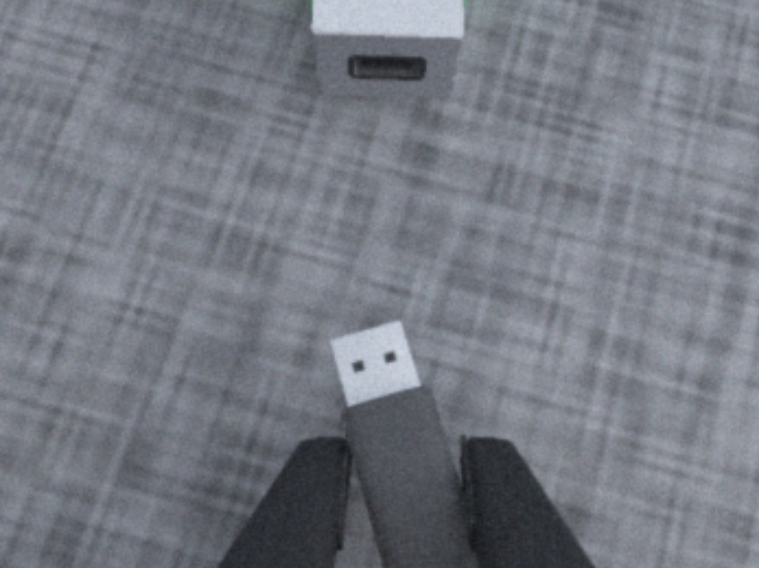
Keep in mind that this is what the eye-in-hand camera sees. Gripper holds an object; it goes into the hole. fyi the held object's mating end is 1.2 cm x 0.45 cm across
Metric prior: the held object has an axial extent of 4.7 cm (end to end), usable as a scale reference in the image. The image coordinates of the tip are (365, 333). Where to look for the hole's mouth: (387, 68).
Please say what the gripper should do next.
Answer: Tilt the object's tail end 16° left and 3° to the far side, pivoting on its tip. Roll it 3° clockwise, as seen from its tail end. Move the object 3.3 mm right and 3.7 mm to the far side. Then guide it straight in.
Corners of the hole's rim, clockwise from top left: (353, 58), (421, 60), (419, 76), (354, 75)
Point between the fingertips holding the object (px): (405, 447)
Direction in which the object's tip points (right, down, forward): [-0.28, -0.93, 0.24]
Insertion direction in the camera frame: [0.00, -0.98, 0.21]
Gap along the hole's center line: 52.3 mm
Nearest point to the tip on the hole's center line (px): (385, 339)
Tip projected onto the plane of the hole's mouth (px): (369, 54)
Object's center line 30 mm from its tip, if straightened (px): (363, 519)
